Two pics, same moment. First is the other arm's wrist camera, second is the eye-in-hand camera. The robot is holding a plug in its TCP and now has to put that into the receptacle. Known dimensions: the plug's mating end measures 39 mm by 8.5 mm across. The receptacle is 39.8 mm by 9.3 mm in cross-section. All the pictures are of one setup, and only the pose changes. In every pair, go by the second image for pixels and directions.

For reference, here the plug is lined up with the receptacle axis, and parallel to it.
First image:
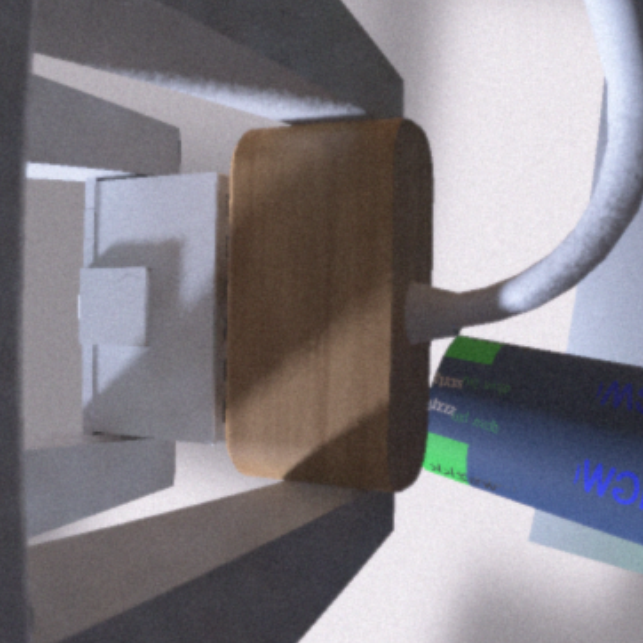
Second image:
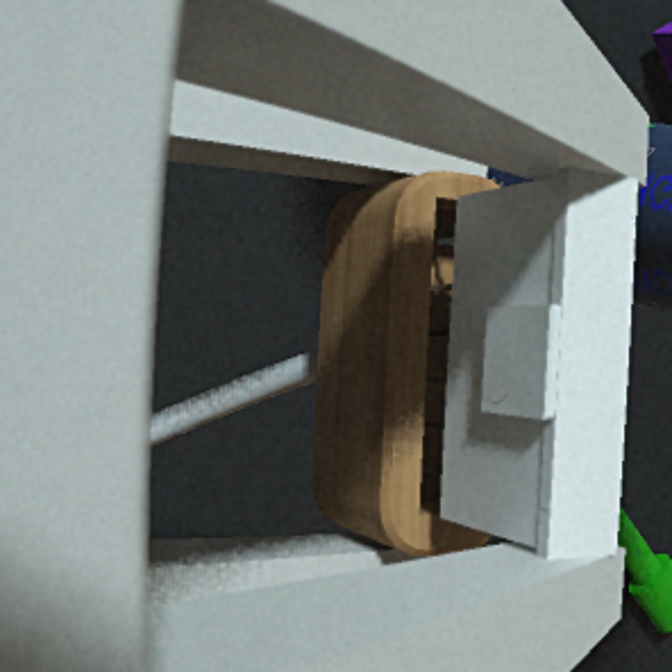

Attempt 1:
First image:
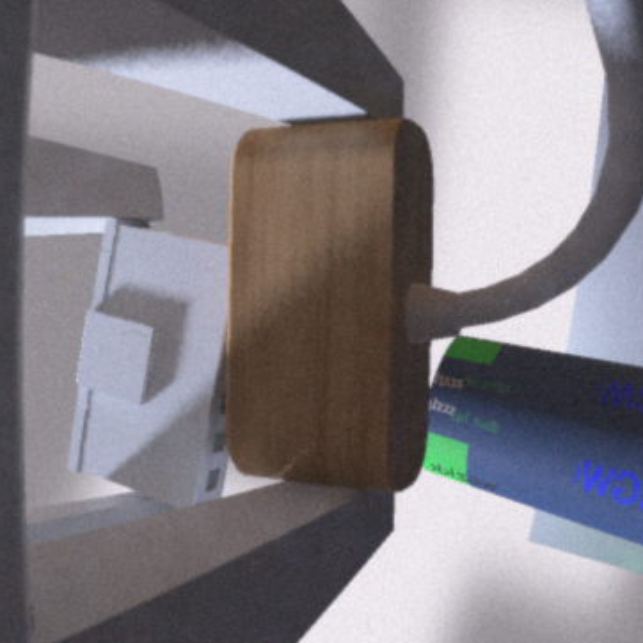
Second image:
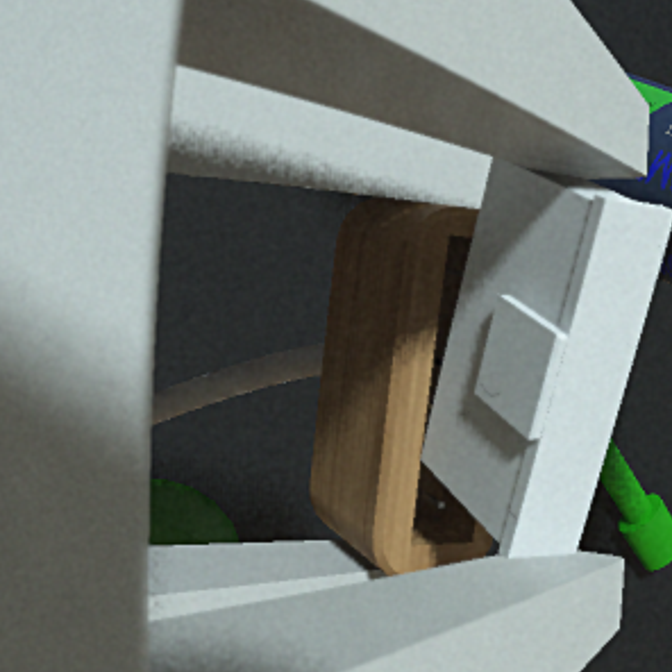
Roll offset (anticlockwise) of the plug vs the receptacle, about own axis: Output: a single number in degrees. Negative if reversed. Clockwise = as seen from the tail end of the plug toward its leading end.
0

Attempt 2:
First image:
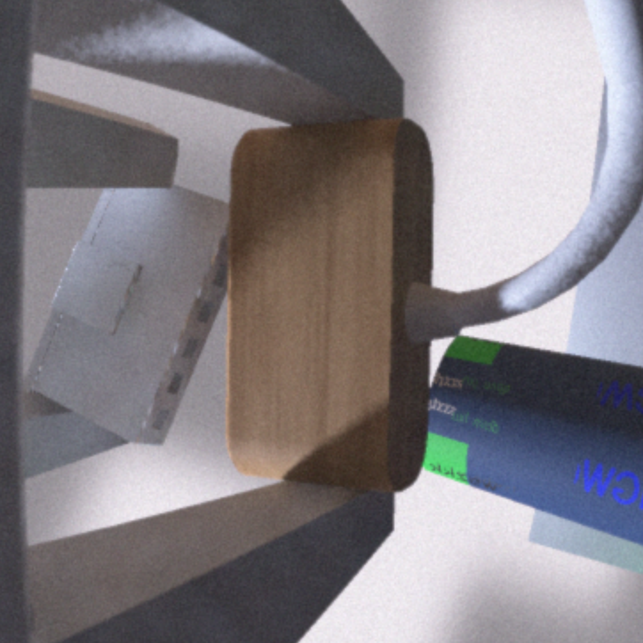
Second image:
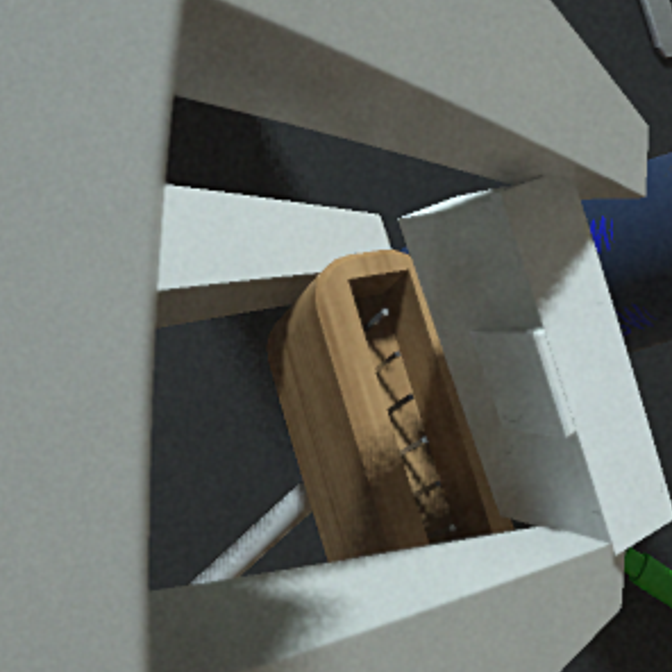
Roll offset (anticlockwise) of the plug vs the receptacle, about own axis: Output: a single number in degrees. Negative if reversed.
+12
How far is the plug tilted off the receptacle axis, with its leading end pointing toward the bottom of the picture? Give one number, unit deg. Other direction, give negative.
-18

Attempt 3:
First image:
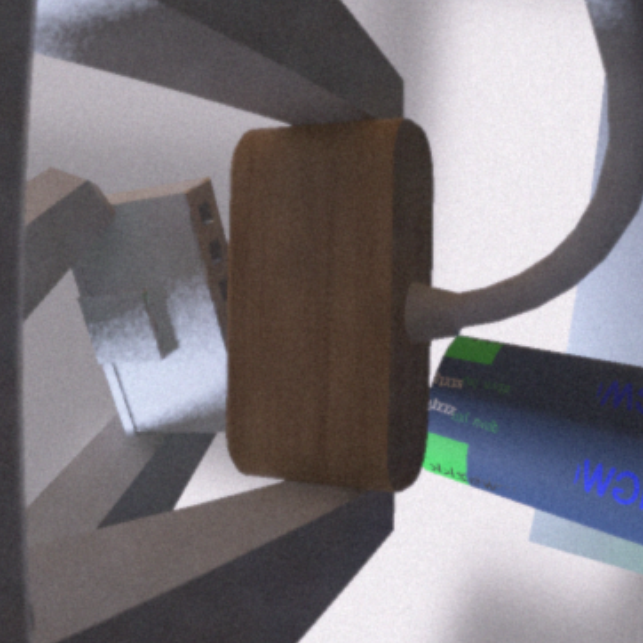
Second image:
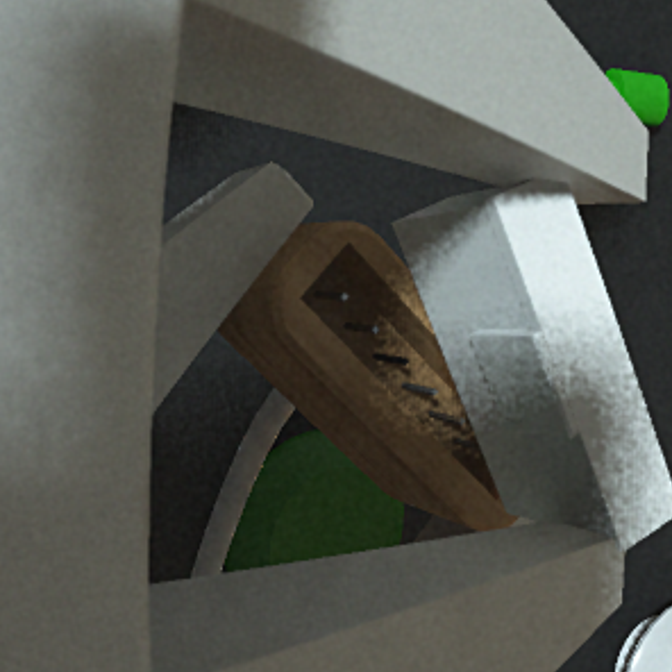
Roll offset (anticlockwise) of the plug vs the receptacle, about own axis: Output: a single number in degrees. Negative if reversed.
-23
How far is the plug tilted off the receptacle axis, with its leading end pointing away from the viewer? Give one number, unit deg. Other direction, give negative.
+4
